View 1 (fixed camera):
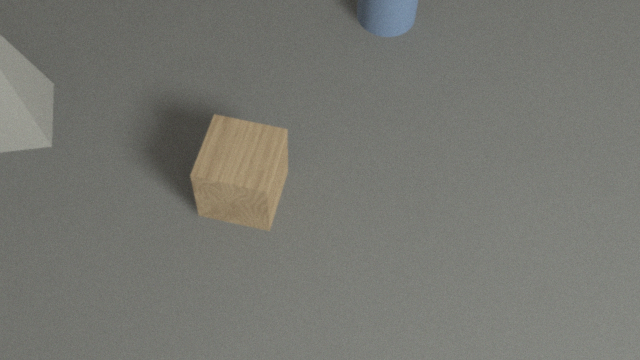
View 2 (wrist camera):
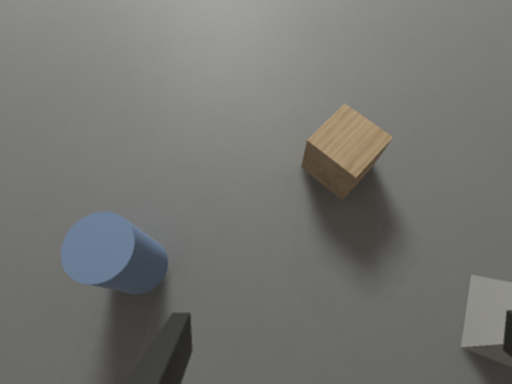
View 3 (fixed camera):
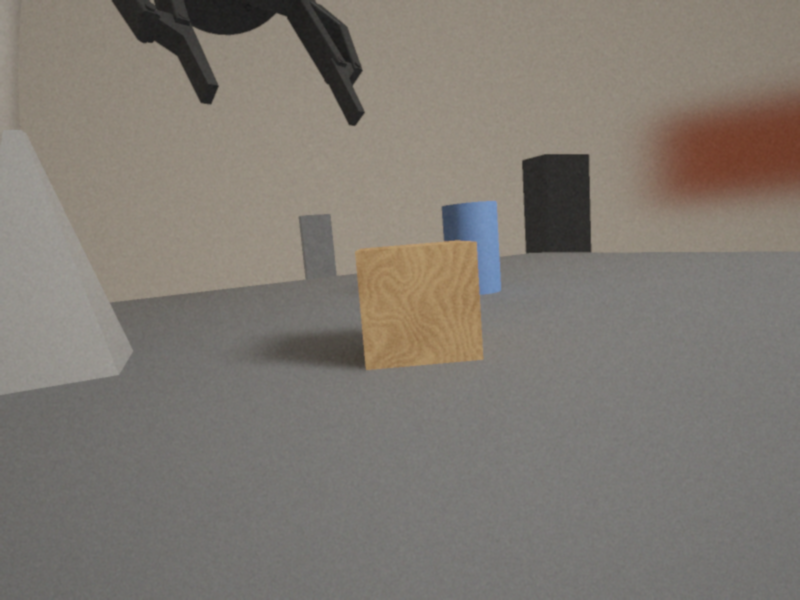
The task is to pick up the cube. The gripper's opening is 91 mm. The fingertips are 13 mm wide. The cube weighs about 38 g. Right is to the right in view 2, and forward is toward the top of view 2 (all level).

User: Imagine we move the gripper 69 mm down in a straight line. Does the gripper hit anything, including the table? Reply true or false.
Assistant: false
